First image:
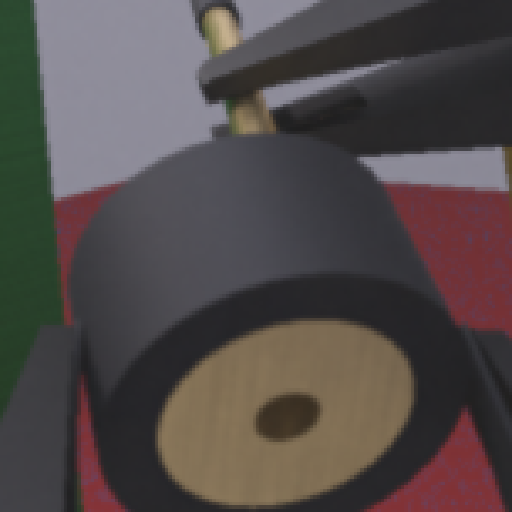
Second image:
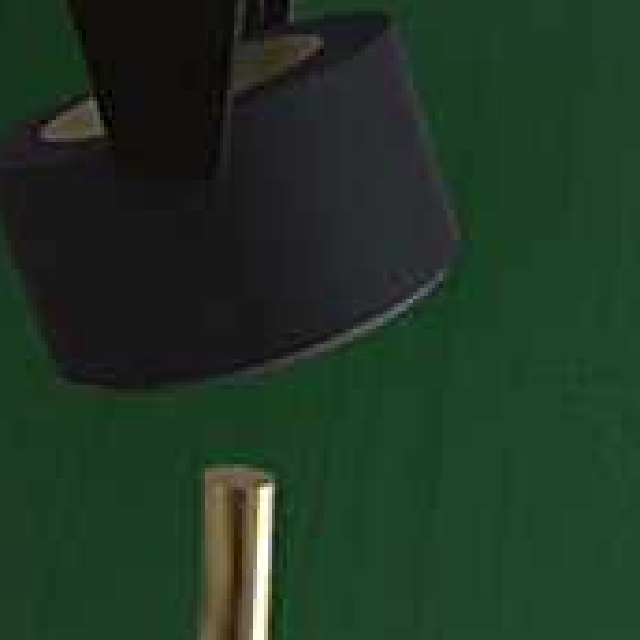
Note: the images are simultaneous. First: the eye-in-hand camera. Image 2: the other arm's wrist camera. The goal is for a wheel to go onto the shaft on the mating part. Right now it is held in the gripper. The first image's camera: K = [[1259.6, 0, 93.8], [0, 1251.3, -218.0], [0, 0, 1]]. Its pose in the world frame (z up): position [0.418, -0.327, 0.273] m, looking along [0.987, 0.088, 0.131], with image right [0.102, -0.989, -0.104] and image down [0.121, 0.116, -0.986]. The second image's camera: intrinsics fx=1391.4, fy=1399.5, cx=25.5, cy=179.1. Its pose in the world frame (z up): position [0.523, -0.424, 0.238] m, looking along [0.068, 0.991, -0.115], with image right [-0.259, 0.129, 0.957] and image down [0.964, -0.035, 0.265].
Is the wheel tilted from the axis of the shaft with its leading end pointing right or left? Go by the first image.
Left
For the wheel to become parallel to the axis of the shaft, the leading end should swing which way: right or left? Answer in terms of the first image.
Right
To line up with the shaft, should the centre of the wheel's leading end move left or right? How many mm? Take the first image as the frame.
Right, 5.3 mm
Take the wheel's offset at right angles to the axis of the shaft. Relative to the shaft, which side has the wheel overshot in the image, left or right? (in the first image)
Left
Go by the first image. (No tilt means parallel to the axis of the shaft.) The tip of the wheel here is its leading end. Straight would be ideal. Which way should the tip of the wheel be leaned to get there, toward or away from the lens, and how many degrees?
Away from the lens, 21.2°
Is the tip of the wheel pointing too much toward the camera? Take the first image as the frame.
Yes
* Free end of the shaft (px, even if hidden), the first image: [276, 202]
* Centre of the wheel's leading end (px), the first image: [232, 259]
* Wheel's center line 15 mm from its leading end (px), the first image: [283, 404]
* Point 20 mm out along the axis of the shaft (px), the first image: [310, 308]
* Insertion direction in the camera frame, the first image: [0.01, -0.10, 1.00]
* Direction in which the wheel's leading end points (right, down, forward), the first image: [-0.16, -0.42, 0.89]
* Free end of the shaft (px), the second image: [238, 477]
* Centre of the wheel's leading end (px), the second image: [250, 300]
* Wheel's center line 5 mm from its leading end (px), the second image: [228, 235]
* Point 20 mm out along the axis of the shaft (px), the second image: [251, 183]
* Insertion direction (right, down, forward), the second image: [-0.03, 0.99, 0.11]
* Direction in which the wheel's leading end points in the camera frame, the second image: [0.34, 0.92, 0.18]
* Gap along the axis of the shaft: 11.1 mm
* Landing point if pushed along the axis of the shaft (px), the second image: [243, 453]
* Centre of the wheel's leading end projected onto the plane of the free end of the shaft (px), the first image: [220, 204]
